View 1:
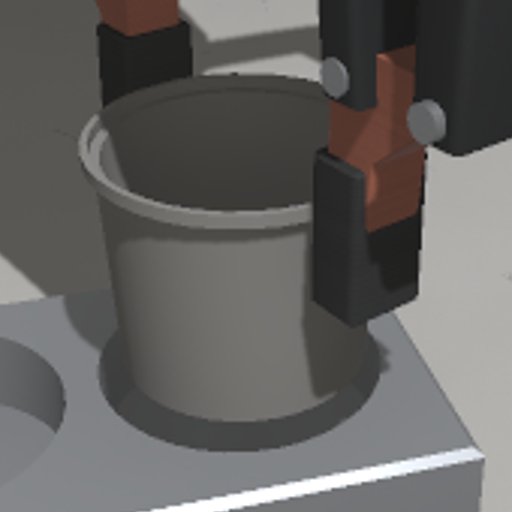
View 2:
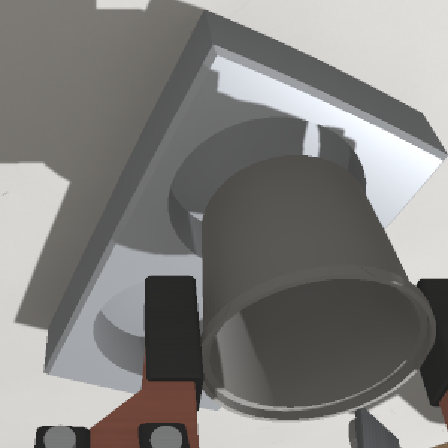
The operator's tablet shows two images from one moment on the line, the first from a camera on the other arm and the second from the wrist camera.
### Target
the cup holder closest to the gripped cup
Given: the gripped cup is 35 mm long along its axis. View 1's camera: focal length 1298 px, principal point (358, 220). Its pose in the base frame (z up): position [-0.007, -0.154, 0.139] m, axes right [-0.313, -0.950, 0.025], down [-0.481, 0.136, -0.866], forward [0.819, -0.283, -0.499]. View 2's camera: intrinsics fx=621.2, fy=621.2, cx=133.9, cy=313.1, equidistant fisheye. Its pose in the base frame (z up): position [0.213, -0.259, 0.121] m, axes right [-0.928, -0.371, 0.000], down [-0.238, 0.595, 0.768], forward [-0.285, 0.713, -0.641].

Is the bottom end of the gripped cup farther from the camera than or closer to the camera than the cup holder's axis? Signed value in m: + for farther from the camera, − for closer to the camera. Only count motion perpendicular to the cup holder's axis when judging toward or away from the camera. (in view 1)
-0.0034

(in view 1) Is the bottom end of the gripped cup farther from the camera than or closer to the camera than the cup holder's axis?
Closer
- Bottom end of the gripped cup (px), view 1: (244, 345)
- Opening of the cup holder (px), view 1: (240, 360)
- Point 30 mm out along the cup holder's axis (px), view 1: (236, 192)
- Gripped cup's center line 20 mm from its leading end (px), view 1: (242, 232)
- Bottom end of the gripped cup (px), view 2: (286, 224)
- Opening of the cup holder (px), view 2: (268, 202)
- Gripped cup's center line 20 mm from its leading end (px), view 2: (303, 294)
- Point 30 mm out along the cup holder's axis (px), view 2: (292, 308)
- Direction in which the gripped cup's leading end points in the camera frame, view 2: [0.00, -0.77, 0.64]
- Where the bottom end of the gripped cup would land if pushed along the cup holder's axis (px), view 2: (282, 208)
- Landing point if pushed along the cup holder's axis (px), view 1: (245, 373)
